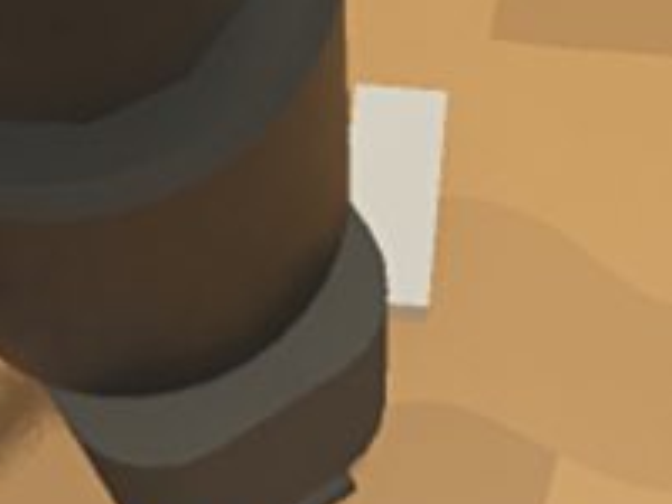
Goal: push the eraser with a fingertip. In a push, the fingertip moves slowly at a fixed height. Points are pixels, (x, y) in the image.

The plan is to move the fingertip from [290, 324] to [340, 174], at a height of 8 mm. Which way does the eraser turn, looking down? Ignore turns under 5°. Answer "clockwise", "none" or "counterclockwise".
none
